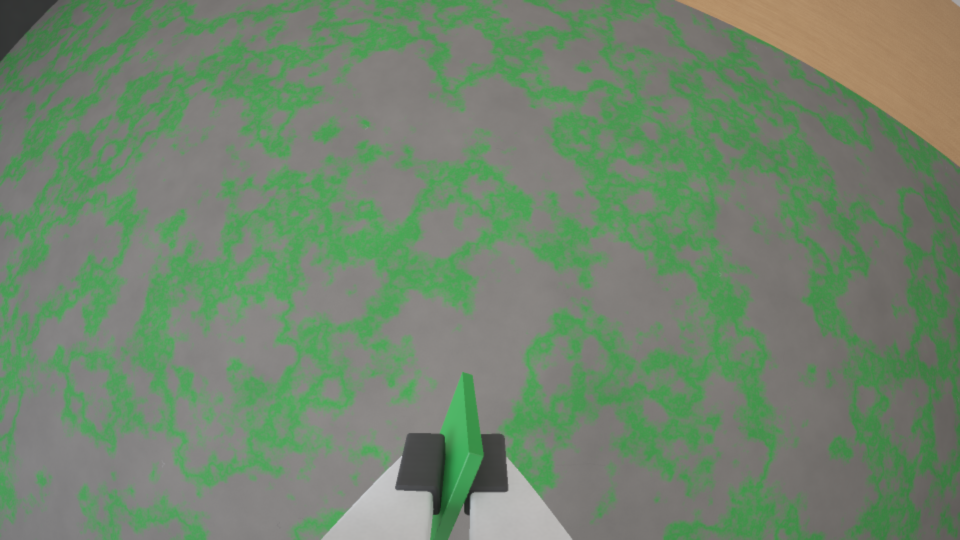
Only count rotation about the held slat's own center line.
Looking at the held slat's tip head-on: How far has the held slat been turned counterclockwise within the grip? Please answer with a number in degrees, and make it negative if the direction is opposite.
+20
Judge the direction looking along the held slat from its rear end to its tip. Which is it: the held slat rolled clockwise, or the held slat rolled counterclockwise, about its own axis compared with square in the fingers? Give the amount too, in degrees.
20 degrees clockwise
